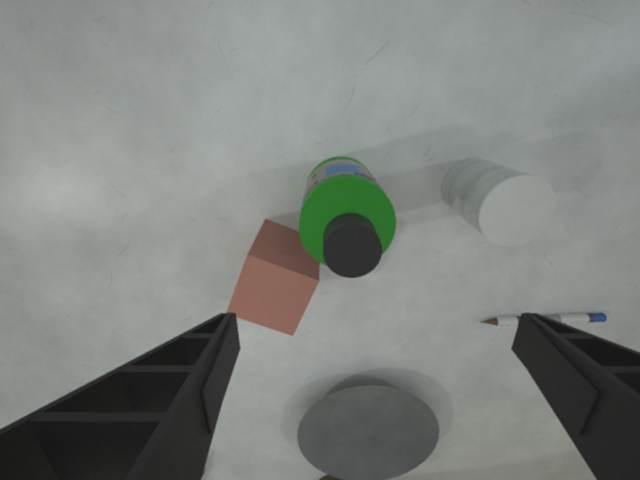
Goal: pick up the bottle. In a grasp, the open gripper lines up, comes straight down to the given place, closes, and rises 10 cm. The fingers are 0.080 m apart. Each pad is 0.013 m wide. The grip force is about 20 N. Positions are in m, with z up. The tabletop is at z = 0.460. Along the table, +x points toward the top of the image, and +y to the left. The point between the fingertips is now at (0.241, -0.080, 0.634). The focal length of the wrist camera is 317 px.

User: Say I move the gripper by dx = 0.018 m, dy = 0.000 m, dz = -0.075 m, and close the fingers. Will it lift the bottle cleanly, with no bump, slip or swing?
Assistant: No.

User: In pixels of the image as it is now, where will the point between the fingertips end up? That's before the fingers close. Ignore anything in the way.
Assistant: (354, 199)

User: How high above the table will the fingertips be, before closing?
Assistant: 0.098 m

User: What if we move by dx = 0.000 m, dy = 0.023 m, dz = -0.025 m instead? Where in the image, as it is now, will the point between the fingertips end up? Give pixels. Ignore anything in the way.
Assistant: (300, 286)

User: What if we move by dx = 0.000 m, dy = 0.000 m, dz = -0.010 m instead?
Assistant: (371, 310)

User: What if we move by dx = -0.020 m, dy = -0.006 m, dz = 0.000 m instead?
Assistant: (390, 383)

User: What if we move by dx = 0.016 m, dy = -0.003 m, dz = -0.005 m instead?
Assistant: (386, 272)

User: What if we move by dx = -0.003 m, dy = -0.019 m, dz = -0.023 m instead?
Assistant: (419, 296)

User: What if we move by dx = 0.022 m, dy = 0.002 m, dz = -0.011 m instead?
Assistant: (368, 246)

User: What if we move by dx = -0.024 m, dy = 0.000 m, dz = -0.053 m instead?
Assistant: (355, 297)
